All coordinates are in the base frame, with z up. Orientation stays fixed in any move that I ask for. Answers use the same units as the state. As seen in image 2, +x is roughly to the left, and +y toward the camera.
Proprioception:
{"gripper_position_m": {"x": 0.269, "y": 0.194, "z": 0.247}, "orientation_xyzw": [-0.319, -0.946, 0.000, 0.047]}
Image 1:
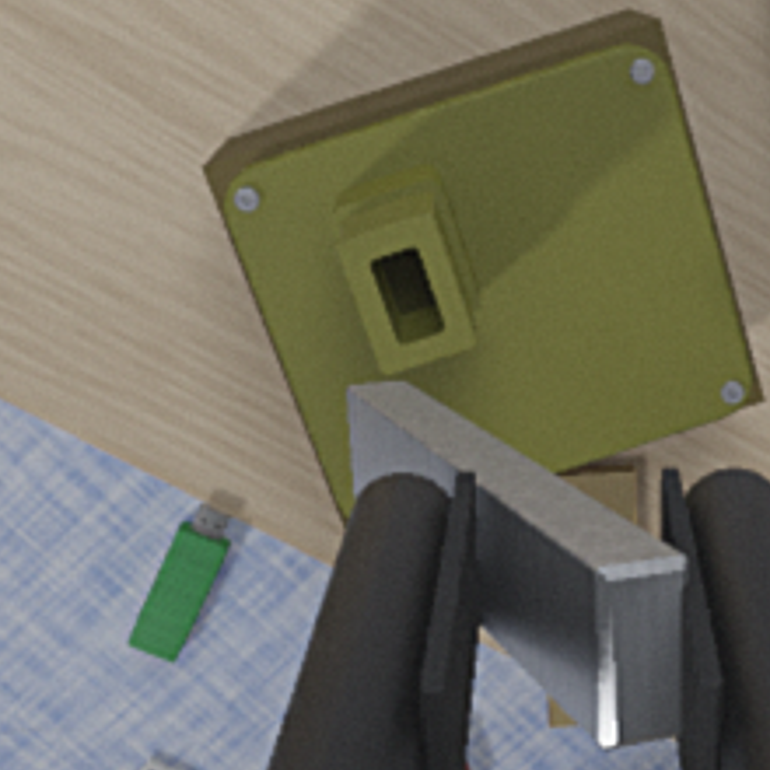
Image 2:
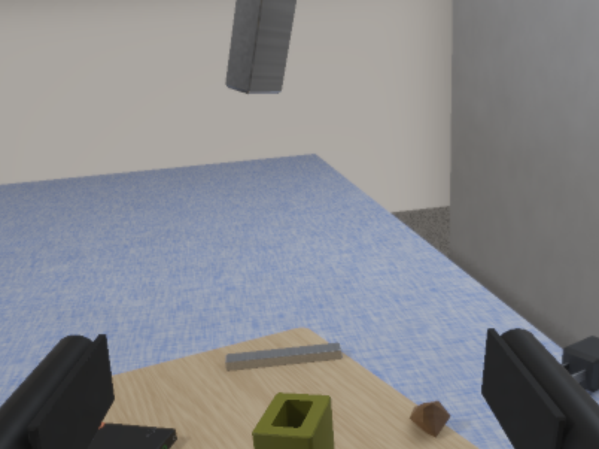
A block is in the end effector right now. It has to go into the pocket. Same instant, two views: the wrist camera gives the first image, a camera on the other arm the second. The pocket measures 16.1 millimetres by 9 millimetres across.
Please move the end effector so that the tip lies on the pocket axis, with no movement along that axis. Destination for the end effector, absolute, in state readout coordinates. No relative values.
{"x": 0.267, "y": 0.197, "z": 0.247}
